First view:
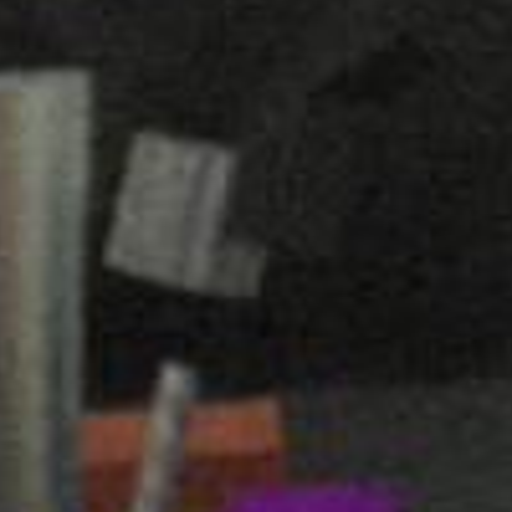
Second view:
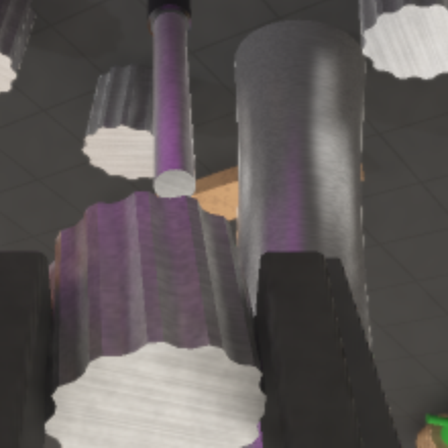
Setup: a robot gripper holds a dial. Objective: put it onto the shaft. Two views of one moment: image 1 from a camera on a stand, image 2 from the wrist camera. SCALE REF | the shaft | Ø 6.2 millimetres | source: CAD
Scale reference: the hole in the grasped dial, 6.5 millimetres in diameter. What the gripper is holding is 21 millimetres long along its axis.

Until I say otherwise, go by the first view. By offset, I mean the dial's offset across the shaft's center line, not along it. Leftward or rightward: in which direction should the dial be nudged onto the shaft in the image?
Rightward

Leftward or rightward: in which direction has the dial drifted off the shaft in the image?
Leftward

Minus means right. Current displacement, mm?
3 mm

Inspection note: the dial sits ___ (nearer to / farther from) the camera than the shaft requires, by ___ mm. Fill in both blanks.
Farther from, 3 mm

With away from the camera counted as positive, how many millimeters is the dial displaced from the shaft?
3 mm

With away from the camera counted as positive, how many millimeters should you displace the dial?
-3 mm

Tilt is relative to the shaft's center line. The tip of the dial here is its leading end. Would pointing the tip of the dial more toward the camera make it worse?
No

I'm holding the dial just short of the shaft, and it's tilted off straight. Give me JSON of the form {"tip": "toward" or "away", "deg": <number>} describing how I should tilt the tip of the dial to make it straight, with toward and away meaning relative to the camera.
{"tip": "toward", "deg": 6}

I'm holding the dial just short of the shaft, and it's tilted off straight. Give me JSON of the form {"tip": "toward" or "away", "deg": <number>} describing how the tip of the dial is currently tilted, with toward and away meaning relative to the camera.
{"tip": "away", "deg": 6}
